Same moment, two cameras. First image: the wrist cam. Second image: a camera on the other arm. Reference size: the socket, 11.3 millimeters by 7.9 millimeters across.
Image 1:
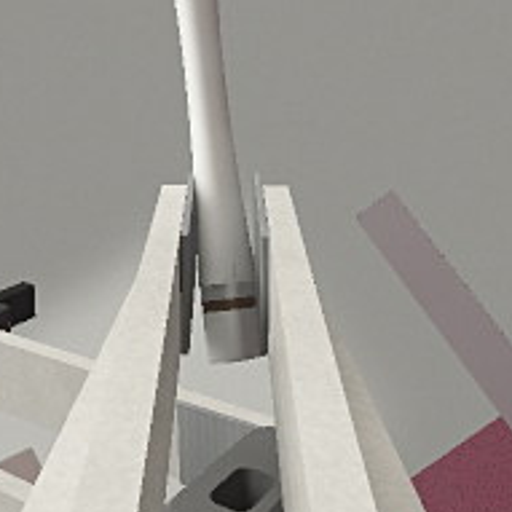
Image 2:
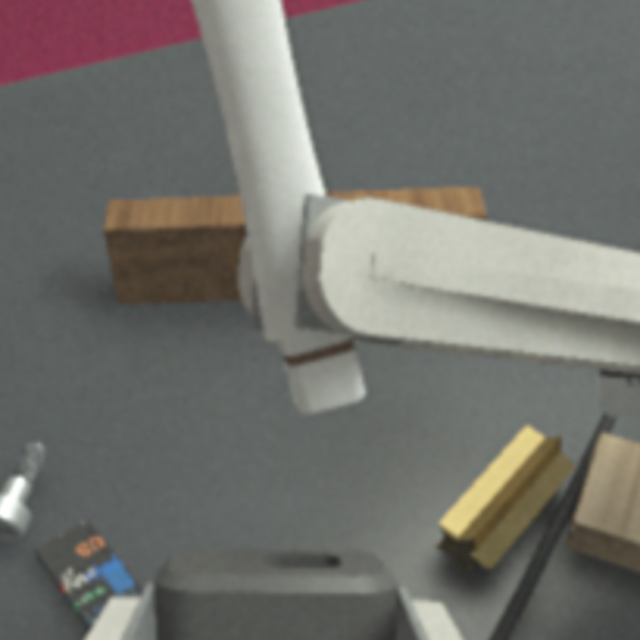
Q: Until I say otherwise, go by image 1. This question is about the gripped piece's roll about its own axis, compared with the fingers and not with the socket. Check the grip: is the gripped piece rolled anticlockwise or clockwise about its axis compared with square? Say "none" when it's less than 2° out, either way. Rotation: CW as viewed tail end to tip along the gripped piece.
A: clockwise
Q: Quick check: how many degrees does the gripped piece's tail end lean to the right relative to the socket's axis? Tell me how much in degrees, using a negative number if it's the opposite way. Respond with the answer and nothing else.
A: -6
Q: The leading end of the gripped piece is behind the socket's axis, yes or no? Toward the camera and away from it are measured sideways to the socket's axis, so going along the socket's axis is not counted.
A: no
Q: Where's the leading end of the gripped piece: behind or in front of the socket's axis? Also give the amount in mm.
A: in front, 4.0 mm
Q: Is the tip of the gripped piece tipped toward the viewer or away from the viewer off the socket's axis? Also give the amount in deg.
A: toward, 21°
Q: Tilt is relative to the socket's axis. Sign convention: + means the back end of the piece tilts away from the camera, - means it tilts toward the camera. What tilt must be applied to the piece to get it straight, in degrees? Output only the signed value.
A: -21
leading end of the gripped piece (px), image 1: (237, 359)
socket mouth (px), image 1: (243, 488)
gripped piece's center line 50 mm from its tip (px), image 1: (203, 55)
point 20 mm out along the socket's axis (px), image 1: (240, 368)
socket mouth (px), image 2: (302, 560)
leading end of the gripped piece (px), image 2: (329, 400)
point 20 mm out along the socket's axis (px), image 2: (304, 424)
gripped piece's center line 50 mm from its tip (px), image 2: (243, 30)
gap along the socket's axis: 23.4 mm
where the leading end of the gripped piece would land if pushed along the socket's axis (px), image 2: (326, 557)
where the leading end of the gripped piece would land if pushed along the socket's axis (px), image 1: (240, 504)
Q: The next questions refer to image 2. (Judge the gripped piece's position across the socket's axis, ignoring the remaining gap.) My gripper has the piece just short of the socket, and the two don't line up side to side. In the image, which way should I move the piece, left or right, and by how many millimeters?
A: Left, 3.5 mm
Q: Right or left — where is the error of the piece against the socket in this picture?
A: Right
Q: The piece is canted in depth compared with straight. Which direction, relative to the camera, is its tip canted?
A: Away from the camera
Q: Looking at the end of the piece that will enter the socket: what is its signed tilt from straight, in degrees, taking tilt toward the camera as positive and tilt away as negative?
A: -17°
